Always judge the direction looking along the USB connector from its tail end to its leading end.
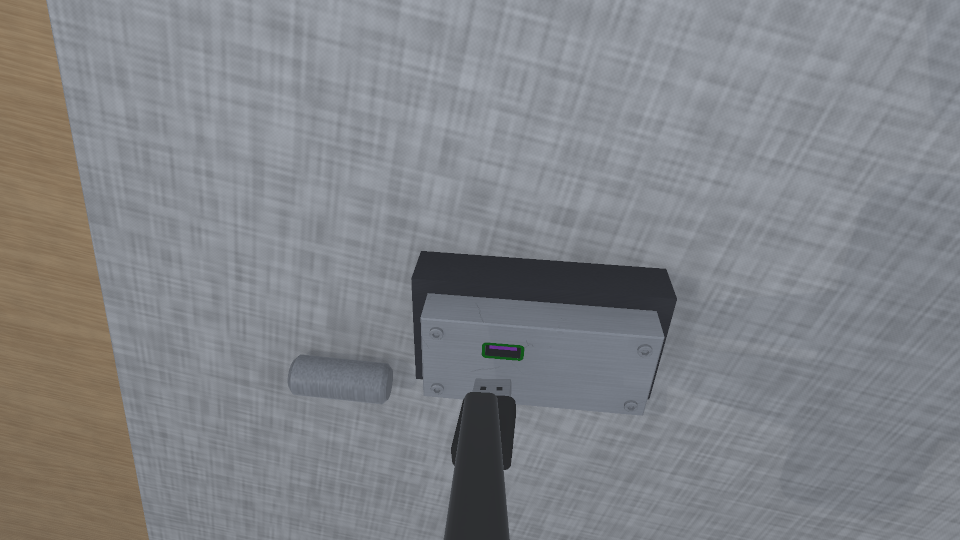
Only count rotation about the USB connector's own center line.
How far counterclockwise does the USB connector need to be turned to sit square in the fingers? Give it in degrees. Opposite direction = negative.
-7
